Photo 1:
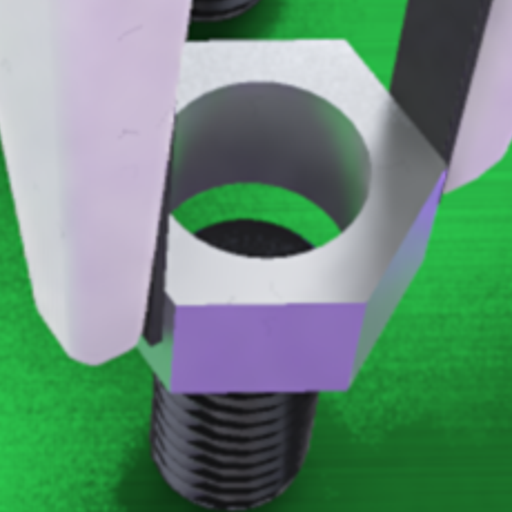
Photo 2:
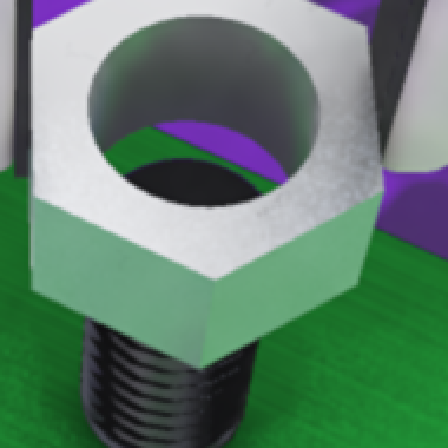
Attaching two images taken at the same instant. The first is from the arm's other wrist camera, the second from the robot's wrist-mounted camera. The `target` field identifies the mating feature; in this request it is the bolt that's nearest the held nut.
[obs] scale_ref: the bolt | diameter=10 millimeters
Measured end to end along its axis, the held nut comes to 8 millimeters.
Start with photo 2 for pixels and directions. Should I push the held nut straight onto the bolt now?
Yes. It's lined up and straight, so guide it straight on.
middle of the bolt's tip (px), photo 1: x=247, y=287
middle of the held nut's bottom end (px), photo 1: x=250, y=266
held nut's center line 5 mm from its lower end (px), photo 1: x=257, y=210
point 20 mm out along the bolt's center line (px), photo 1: x=279, y=38
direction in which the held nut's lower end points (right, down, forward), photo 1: [0.00, 0.41, 0.91]
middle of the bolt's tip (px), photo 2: x=185, y=233
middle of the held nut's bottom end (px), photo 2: x=188, y=211
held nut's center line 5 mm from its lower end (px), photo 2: x=197, y=153
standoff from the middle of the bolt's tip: 2.0 mm
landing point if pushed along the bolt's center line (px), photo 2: x=185, y=233
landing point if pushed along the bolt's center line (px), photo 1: x=247, y=287
